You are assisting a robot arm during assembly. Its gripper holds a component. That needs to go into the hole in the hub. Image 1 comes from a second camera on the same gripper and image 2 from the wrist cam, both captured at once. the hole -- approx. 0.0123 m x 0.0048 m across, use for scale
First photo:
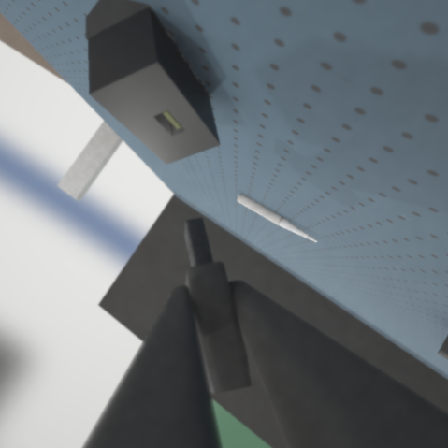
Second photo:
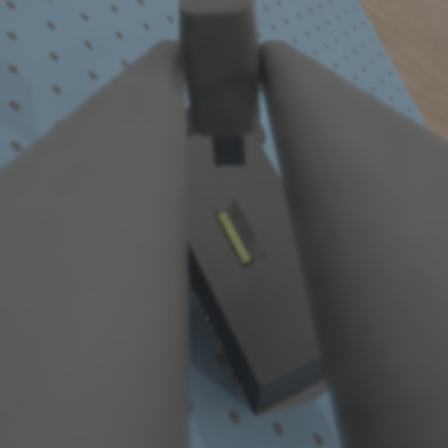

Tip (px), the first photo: [193, 226]
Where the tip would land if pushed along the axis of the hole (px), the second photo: [225, 215]
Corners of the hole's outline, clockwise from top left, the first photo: [153, 116], [167, 110], [185, 130], [171, 136]
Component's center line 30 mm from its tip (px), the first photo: [221, 349]
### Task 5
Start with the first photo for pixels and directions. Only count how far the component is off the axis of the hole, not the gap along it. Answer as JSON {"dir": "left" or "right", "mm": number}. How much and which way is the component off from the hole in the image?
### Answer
{"dir": "right", "mm": 2}
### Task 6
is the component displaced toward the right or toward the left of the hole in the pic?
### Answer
toward the right
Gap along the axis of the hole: 3.2 cm
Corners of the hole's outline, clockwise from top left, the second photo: [211, 208], [234, 197], [267, 257], [243, 269]
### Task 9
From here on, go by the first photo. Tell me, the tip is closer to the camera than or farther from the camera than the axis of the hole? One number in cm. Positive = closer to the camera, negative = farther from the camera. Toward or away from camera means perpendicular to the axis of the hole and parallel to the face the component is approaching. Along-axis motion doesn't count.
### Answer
-0.3
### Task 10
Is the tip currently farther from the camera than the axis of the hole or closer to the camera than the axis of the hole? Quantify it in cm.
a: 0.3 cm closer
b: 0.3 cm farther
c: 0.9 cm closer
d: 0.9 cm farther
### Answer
b
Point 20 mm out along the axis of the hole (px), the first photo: [178, 182]
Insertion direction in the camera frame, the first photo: [-0.12, -0.85, 0.50]
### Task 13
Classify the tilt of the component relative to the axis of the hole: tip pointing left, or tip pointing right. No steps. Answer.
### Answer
Left
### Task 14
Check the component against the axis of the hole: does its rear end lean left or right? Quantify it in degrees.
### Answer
Right, 3°
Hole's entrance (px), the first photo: [169, 123]
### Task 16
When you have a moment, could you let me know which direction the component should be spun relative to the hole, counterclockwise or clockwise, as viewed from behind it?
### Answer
Counterclockwise
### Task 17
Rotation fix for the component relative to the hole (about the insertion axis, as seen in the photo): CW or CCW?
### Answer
CCW
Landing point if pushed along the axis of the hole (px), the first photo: [177, 129]
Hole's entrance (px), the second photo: [238, 232]
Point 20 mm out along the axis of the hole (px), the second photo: [242, 184]
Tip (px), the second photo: [229, 130]
